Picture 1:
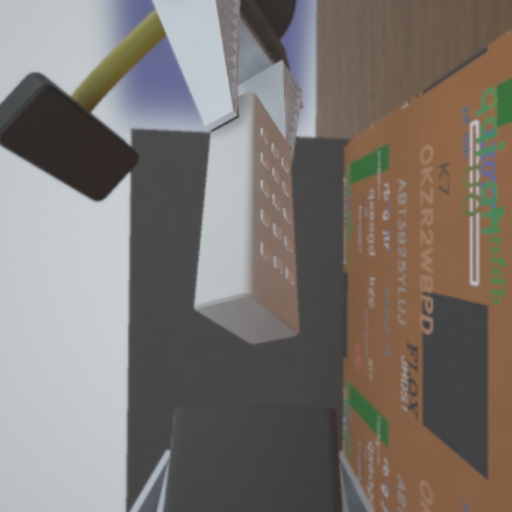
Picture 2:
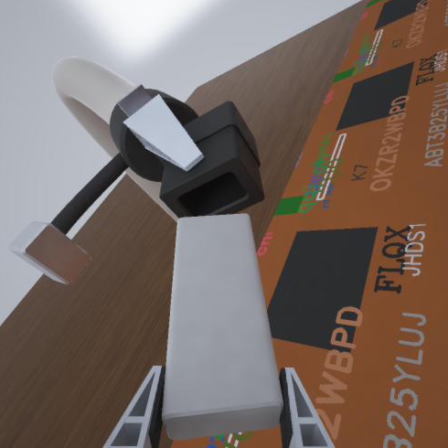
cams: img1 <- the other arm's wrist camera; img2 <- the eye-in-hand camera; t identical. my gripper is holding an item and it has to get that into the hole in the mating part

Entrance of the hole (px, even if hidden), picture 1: (255, 424)
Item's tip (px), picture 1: (250, 323)
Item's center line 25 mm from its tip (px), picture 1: (251, 249)
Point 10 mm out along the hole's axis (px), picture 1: (257, 383)
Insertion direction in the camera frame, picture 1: [0.00, 0.85, -0.53]
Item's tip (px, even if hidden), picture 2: (214, 229)
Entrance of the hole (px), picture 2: (213, 197)
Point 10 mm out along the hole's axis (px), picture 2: (213, 209)
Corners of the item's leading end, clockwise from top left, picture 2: (178, 217), (248, 213), (247, 239), (182, 244)
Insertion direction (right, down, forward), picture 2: [-0.09, -0.64, 0.76]
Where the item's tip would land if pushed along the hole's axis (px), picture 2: (213, 193)
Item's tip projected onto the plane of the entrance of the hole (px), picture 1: (246, 425)
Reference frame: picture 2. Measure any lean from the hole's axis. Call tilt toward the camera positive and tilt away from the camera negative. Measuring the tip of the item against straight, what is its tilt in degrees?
-2°
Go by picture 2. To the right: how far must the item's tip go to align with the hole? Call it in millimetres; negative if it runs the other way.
-0.4
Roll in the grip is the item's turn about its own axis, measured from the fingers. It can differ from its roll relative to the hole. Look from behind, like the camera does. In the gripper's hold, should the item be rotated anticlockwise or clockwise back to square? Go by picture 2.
It should be rotated clockwise by 3 degrees.
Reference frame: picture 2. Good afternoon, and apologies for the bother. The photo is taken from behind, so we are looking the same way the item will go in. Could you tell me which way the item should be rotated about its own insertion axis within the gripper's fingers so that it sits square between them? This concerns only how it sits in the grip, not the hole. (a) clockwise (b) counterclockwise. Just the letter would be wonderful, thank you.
a
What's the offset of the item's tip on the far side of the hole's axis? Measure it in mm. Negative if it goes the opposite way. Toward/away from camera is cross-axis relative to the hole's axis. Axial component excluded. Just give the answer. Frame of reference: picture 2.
-3.0
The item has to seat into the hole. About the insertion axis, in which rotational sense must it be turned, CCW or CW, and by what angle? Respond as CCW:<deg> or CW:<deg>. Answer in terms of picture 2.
CCW:29
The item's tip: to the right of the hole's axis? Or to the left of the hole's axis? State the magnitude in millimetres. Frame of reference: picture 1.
2.4 mm left
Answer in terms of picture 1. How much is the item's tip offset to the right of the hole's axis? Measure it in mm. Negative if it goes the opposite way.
-2.4
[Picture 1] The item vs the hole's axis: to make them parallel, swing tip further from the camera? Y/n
Yes
